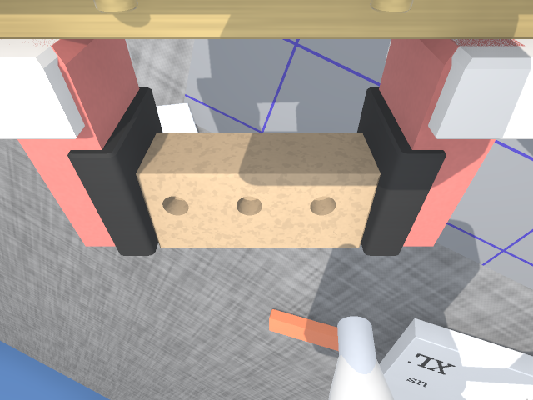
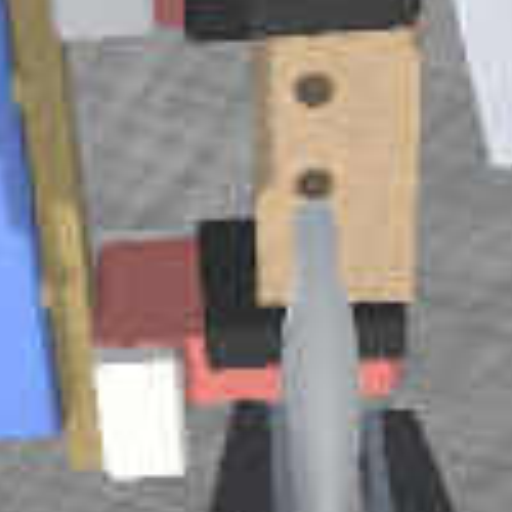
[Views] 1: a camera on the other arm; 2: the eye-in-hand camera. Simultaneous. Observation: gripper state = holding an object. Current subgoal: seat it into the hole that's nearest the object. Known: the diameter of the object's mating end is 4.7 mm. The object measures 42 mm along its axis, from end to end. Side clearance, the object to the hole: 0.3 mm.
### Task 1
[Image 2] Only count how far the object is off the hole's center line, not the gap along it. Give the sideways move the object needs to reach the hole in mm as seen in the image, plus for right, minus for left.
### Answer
+1.3 mm
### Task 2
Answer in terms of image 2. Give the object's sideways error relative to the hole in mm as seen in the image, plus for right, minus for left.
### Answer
-1.3 mm
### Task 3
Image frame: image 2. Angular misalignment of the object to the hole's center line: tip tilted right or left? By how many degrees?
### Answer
Right, 1.7 degrees
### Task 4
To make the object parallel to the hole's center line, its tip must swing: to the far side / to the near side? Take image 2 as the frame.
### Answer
Far side
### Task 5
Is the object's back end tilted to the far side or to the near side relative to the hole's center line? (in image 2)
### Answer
Far side
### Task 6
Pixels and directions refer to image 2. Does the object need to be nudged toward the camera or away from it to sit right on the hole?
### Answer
Away from it
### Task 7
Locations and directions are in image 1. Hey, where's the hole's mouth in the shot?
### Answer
(322, 206)
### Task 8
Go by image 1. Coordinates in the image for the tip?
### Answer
(354, 324)
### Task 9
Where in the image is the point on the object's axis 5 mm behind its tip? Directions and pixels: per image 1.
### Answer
(357, 360)
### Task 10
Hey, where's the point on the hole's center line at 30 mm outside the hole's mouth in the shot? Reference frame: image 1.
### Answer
(352, 356)
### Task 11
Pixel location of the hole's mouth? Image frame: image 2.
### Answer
(314, 89)
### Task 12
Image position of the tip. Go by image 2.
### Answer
(314, 216)
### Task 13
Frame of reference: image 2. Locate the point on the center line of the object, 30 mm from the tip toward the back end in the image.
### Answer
(323, 435)
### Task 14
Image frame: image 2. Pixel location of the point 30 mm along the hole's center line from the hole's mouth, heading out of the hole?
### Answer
(328, 243)
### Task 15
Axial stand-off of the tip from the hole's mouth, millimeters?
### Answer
26.3 mm
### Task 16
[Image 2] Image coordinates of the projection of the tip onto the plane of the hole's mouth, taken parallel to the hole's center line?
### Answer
(303, 85)
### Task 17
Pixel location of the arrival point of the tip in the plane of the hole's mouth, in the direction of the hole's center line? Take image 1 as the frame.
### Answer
(327, 201)
